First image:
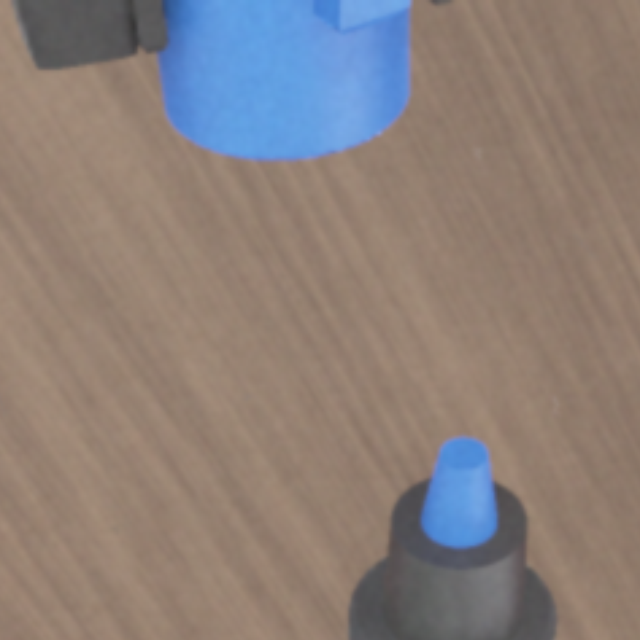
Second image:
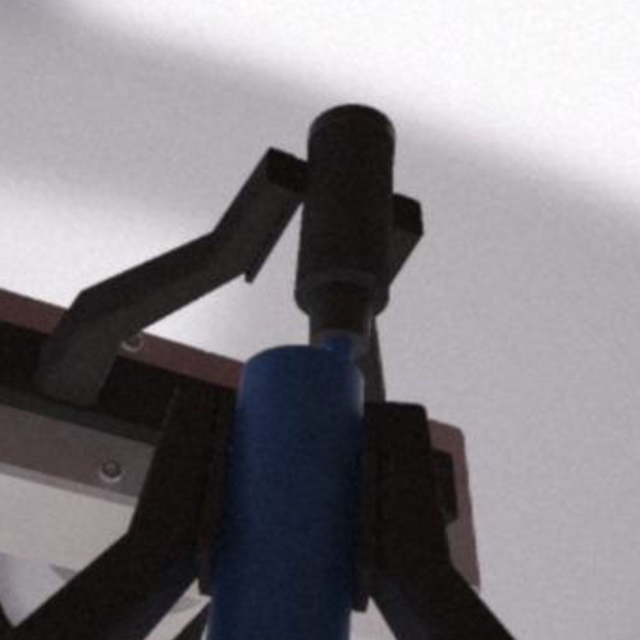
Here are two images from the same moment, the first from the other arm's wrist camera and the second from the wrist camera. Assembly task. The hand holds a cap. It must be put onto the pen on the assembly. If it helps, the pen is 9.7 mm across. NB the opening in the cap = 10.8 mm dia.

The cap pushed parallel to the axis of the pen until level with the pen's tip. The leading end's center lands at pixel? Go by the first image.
(296, 285)

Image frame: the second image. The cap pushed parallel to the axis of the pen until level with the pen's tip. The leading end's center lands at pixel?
(309, 293)

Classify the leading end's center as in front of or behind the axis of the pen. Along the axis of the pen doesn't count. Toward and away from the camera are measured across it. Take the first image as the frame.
behind

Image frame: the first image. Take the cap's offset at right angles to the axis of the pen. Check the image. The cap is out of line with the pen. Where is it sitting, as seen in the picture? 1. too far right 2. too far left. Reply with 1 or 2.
2

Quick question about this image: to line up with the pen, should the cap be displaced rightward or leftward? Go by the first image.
It should be displaced rightward.

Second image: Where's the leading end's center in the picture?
(302, 378)

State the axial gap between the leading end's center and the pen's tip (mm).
13

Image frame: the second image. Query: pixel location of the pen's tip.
(336, 377)

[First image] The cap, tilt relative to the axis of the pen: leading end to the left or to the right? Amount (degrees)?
1 deg right

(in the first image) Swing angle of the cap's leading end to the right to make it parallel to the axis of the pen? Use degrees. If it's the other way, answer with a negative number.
-1

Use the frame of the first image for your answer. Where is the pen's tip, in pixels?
(463, 453)

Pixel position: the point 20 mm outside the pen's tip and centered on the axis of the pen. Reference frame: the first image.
(486, 129)

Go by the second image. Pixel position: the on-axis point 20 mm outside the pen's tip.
(328, 504)

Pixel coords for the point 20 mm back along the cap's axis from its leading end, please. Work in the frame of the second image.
(287, 531)

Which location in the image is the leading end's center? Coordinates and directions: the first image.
(286, 100)
